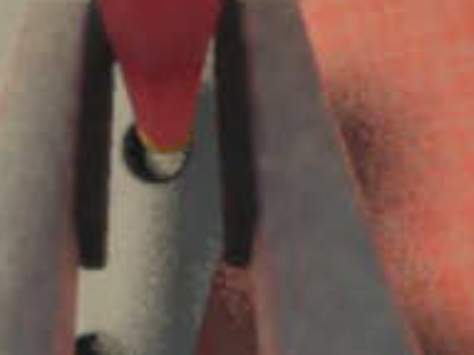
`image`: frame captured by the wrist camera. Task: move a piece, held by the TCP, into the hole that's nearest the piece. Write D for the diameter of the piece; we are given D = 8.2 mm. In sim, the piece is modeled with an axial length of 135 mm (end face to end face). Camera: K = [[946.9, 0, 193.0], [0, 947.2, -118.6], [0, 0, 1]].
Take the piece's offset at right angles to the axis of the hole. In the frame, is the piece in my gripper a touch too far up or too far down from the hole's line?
up
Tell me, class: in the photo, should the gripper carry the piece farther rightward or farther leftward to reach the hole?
It should carry it farther leftward.
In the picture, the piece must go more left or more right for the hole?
More left
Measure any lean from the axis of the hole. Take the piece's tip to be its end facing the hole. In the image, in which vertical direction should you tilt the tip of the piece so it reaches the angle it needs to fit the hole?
Up
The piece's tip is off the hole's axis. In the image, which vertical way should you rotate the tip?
Up
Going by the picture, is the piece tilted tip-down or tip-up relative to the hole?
tip-down
